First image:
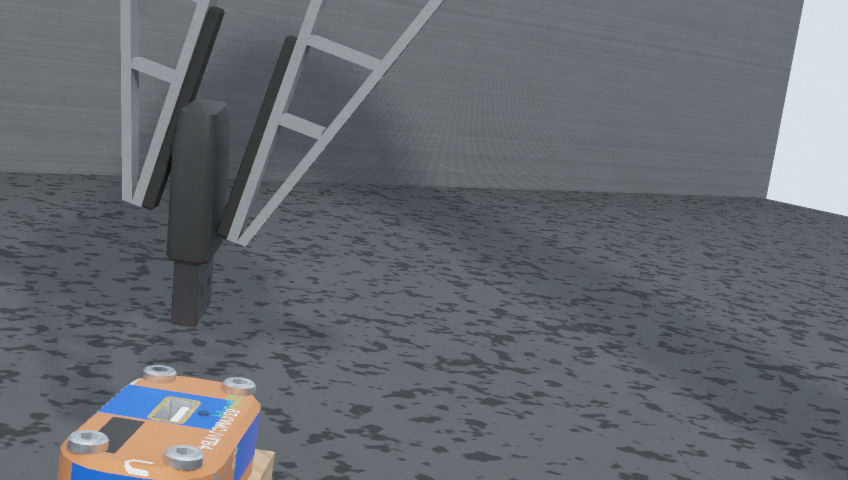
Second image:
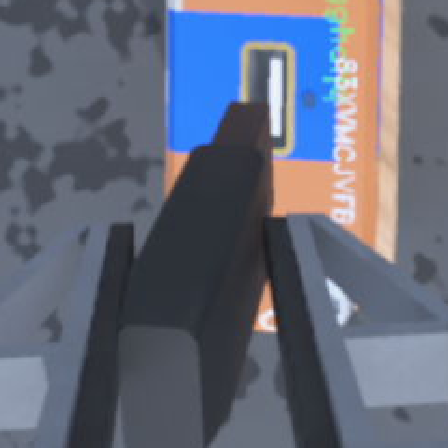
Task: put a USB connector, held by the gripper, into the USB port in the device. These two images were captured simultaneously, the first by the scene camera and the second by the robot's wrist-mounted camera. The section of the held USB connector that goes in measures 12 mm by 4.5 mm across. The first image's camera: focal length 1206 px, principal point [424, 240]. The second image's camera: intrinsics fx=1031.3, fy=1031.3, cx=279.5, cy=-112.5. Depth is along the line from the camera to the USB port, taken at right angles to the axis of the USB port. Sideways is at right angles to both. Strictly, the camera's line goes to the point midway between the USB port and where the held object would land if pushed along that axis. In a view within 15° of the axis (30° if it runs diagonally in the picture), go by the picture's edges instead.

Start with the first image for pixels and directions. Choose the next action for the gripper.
Tilt the USB connector's rear end 3 degrees right and 8 degrees to the far side, pivoting on its tip. Shift the USB connector 0.9 mm left and 1.2 mm to the far side. Then push it straight in.
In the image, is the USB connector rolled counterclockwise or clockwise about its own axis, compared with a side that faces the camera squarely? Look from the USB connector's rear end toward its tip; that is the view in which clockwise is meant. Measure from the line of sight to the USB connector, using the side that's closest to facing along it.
clockwise
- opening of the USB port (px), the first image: [174, 409]
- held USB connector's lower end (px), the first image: [190, 314]
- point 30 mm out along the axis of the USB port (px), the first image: [193, 248]
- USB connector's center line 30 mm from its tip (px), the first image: [201, 151]
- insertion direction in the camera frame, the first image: [-0.14, 0.98, 0.16]
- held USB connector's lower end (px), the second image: [252, 153]
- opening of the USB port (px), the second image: [267, 99]
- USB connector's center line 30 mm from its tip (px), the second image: [186, 328]
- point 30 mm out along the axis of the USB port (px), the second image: [220, 180]
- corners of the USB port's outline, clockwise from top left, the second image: [248, 48], [287, 50], [286, 149], [246, 147]
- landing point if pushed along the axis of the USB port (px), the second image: [276, 107]
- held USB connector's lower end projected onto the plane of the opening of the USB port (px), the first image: [179, 412]
